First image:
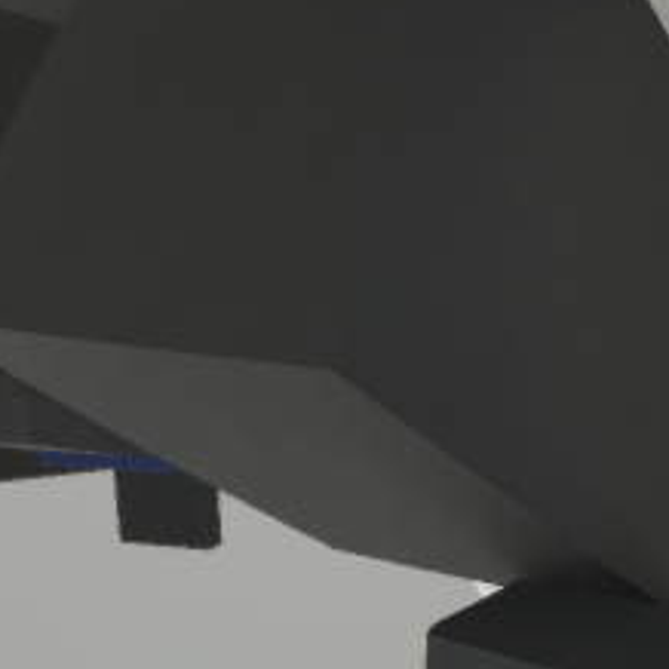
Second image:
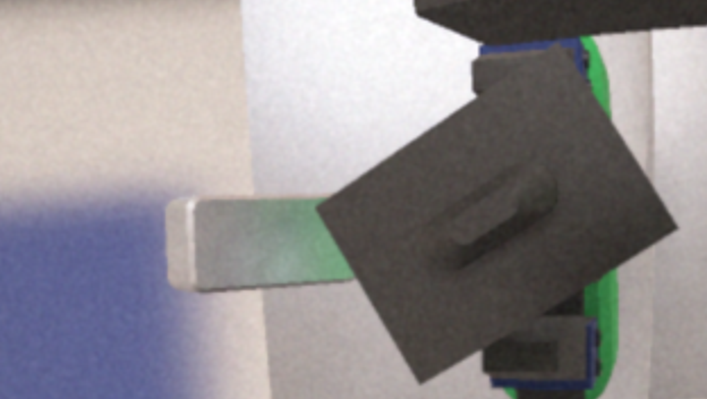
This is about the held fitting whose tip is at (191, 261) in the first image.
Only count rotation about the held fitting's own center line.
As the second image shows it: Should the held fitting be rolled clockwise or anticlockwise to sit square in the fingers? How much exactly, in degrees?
Clockwise, 30°

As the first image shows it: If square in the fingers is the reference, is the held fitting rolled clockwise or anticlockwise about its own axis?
Clockwise

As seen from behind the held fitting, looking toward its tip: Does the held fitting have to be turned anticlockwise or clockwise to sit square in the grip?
Anticlockwise

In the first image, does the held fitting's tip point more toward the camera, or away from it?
Away

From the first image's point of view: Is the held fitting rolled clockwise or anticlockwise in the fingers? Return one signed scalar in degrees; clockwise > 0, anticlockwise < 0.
30
